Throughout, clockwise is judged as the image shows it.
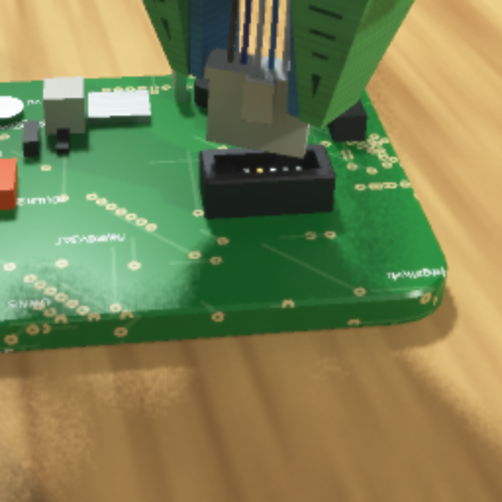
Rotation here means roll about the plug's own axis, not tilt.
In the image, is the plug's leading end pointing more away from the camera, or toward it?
away
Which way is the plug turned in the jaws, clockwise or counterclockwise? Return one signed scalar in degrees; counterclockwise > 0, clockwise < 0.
26
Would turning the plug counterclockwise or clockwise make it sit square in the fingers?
clockwise
